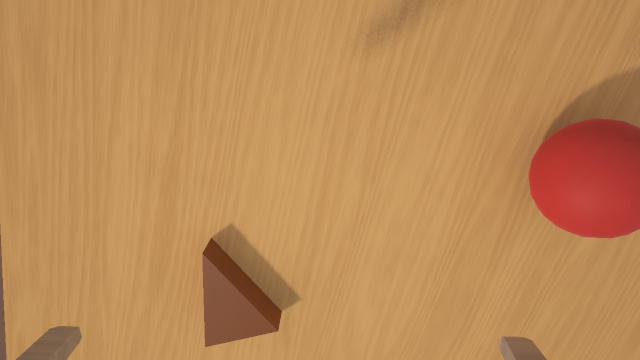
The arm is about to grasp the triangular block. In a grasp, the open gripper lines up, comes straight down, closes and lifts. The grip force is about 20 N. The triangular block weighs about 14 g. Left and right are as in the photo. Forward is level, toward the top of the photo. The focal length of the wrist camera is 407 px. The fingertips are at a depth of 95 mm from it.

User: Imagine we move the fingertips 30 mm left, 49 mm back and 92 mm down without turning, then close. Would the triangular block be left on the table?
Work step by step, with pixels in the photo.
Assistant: Open fingertips: [151, 278] and [350, 282]
Their height above the table: 8 mm
Way in: clear.
The fingers overlap it by 7 mm from their tips.
Width at the pads: 16 mm
Once gripped, the pads press on it about 20° from head-on.
Weight: about 14 g
Center of mass: [232, 302], 14 mm horizontally from the middle of where it's gripped
The pads can hold that.
Answer: No

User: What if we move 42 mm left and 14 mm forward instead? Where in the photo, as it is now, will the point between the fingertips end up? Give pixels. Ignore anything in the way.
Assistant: [100, 283]

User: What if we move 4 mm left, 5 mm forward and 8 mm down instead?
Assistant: [275, 296]
